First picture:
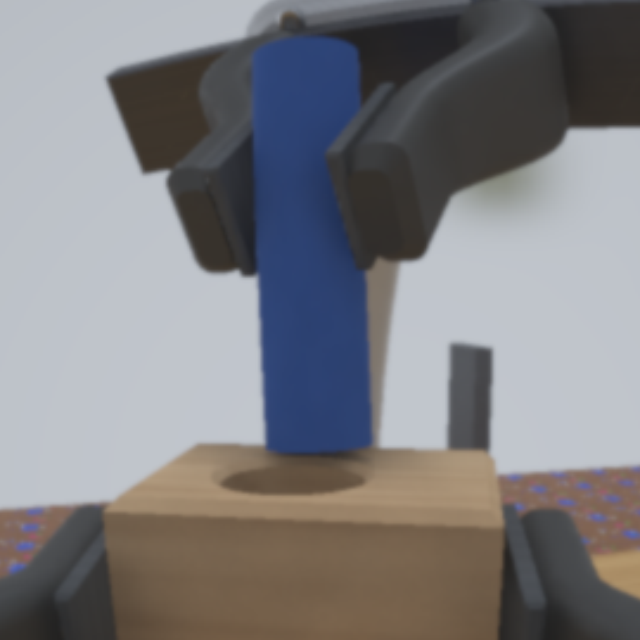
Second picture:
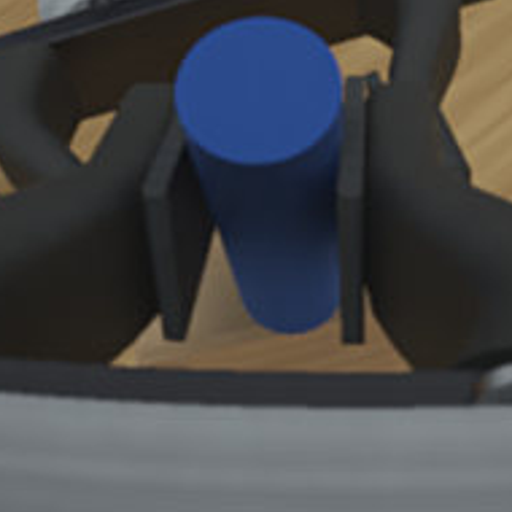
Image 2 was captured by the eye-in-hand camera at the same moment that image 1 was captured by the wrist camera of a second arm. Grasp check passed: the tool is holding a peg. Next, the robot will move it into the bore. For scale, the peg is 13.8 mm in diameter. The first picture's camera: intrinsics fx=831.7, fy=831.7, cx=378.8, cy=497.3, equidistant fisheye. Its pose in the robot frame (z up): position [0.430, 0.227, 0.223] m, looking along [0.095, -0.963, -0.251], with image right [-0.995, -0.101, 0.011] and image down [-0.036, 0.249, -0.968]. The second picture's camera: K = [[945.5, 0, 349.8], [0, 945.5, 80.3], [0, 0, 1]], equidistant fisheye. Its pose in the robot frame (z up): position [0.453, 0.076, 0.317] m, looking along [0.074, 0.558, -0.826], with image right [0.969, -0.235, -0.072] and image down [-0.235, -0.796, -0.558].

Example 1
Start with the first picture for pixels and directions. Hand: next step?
Swing the peg's rear end 2° right and 6° toward the camera, pivoting on its tip. Move the peg 3.2 mm left and 11.3 mm toward the camera. Then slide it straight in.
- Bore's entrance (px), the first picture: [292, 474]
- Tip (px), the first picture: [319, 446]
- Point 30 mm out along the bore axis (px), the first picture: [290, 209]
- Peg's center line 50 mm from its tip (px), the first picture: [305, 66]
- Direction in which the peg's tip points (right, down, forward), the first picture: [0.04, 0.99, 0.17]
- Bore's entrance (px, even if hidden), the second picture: [282, 209]
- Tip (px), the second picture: [291, 284]
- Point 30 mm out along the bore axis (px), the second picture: [246, 85]
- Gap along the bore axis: 0.9 mm
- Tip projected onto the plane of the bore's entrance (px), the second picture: [292, 286]
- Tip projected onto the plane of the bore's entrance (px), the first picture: [319, 452]
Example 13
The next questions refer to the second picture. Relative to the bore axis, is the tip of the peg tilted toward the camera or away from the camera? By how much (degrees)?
Away, 6°
